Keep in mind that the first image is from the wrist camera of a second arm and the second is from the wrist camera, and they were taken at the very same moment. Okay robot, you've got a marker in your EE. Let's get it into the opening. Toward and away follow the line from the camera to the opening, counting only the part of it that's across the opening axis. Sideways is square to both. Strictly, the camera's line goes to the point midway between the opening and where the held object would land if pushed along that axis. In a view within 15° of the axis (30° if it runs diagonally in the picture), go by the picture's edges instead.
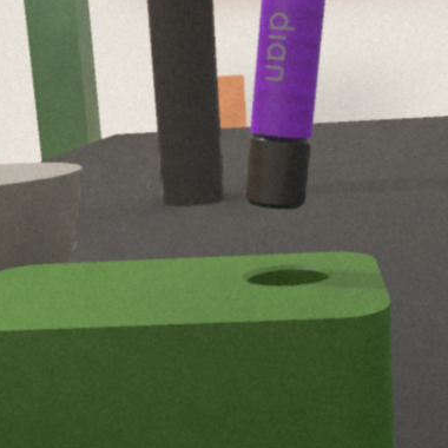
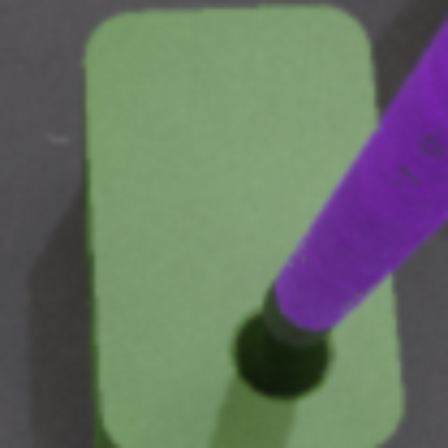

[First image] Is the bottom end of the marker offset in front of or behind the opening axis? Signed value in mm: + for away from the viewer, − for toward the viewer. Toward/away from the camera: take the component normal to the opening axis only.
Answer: 0.5
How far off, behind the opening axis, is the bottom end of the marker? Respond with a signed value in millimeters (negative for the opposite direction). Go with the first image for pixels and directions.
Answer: 0.5
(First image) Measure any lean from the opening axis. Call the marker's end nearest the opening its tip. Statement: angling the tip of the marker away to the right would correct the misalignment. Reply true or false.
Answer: true
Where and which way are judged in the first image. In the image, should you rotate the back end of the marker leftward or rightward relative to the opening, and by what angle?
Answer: Leftward, 8.2°
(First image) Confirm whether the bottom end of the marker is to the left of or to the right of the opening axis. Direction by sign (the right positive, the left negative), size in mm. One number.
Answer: -1.8
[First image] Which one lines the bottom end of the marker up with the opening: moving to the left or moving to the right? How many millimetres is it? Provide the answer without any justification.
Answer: right, 1.8 mm
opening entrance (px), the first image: (287, 274)
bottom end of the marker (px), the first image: (274, 204)
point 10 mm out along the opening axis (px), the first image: (285, 222)
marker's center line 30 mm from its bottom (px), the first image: (289, 38)
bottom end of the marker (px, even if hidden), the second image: (298, 310)
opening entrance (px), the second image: (282, 351)
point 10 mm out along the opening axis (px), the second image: (293, 329)
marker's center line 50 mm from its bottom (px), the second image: (386, 204)
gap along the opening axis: 13.3 mm
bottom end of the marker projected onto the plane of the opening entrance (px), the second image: (284, 340)
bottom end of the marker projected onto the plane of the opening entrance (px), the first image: (278, 274)
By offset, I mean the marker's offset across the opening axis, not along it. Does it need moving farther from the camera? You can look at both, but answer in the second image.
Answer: No.
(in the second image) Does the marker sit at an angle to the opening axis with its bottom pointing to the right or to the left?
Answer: left
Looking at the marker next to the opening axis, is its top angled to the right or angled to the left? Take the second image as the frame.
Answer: right
